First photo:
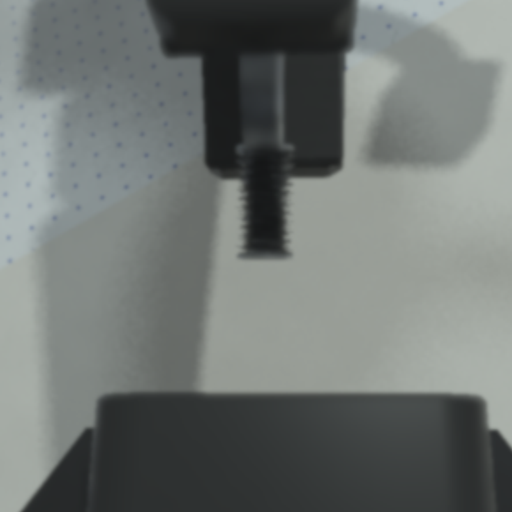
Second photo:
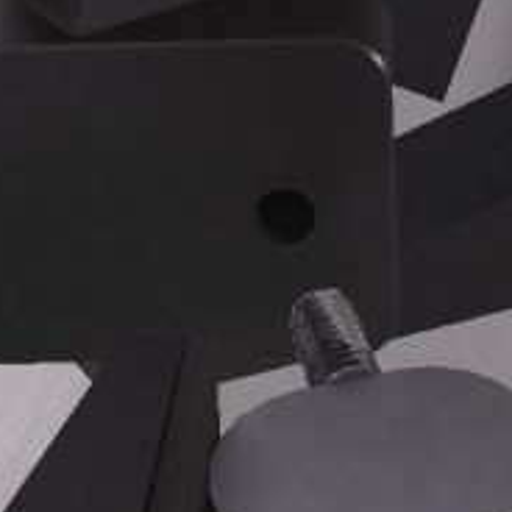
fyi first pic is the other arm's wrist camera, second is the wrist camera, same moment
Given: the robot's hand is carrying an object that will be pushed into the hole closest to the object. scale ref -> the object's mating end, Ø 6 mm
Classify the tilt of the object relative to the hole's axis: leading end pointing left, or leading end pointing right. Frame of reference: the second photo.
Left
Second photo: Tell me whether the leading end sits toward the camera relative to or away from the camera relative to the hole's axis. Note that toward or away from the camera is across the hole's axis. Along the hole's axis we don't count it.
Away
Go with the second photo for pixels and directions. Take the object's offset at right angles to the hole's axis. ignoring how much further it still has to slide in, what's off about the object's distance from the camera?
it's too far
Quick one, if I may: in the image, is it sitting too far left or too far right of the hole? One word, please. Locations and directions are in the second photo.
right
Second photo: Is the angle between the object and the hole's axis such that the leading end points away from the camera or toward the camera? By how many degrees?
Away, 2°
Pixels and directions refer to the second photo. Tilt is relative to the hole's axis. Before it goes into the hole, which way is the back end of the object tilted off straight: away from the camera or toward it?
The back end is tilted 2° toward the camera.
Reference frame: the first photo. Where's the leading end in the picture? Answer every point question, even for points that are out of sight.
(265, 258)
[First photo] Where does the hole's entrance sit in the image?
(282, 400)
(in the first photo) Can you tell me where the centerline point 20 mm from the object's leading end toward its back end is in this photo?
(265, 62)
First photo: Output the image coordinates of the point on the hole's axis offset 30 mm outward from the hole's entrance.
(283, 123)
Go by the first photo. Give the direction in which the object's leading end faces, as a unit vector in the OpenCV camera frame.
[0.00, 1.00, -0.07]
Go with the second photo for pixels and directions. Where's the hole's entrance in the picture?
(285, 216)
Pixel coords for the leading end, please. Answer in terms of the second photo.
(320, 315)
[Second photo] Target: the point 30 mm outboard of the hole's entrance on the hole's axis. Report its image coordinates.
(256, 431)
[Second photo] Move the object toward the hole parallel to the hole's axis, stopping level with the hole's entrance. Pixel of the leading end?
(326, 231)
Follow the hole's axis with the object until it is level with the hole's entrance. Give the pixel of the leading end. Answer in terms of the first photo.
(263, 397)
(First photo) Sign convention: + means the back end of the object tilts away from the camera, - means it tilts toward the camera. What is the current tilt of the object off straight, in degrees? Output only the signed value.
-16
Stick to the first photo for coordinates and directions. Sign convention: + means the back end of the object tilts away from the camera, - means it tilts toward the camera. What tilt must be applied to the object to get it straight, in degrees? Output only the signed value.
+16
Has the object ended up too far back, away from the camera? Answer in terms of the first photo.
No
